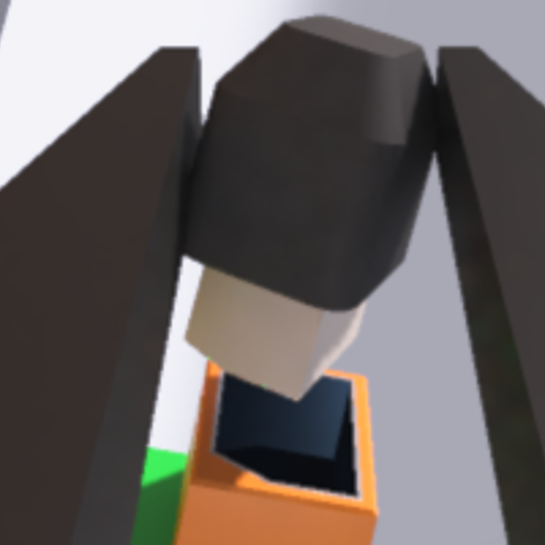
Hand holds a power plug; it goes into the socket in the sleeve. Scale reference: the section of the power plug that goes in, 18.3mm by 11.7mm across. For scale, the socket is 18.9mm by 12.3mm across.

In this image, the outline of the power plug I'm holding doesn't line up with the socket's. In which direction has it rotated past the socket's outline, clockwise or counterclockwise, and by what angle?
Clockwise, 19.0°.
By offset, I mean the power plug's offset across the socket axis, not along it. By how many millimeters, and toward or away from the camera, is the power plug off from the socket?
1 mm away from the camera.
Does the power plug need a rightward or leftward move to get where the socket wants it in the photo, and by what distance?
Rightward, 3 mm
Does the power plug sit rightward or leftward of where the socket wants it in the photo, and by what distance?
Leftward, 3 mm
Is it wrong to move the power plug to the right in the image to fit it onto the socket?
No
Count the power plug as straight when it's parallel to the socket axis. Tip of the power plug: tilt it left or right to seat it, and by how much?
Right by 3.6°
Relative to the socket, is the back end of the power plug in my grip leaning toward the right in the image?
Yes
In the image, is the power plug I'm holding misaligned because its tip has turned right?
No
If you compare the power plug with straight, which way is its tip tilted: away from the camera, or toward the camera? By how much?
Toward the camera, 6.6 degrees
